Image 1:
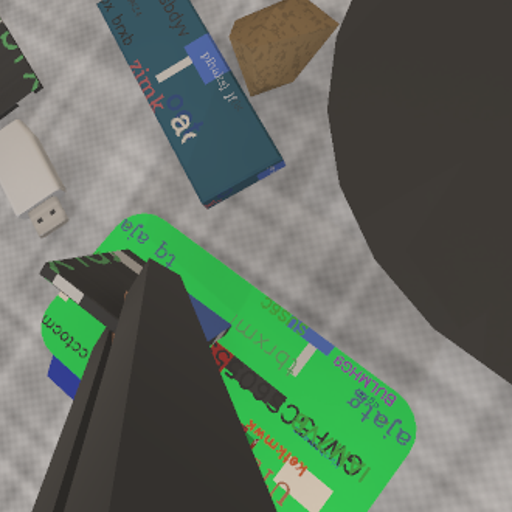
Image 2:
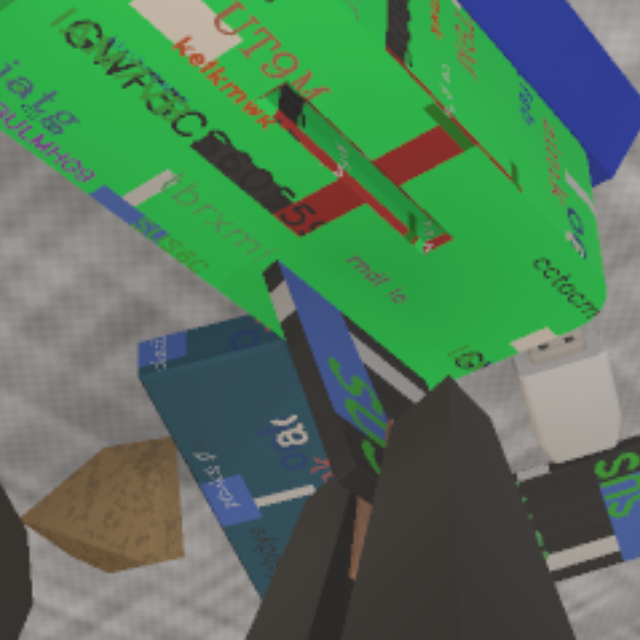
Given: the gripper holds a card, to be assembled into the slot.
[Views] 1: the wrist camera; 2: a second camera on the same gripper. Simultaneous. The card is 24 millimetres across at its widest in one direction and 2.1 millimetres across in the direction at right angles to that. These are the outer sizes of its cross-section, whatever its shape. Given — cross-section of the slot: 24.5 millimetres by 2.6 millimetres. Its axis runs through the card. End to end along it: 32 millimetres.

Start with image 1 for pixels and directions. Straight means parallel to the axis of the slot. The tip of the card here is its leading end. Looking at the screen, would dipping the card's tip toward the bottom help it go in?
Yes

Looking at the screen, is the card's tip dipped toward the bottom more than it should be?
No

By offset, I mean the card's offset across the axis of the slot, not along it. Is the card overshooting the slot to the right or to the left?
left

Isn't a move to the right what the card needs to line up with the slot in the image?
Yes

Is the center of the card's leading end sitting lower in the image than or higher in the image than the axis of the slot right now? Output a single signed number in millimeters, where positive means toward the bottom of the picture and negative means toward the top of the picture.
-19.0

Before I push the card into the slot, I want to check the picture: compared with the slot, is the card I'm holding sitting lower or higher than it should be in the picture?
higher

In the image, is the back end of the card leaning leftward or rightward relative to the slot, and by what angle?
Leftward, 12°
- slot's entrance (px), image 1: (194, 398)
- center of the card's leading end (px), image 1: (176, 290)
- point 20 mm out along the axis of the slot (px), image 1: (179, 384)
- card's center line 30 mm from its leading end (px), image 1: (109, 314)
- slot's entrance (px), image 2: (360, 174)
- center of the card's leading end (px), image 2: (347, 328)
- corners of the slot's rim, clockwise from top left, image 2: (264, 102), (286, 88), (445, 237), (424, 248)
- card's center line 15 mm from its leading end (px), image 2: (384, 414)
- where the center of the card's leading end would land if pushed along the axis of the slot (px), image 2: (348, 300)
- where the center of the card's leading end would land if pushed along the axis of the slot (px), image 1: (179, 295)

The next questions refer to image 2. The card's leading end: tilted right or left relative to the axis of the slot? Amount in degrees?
left, 15°
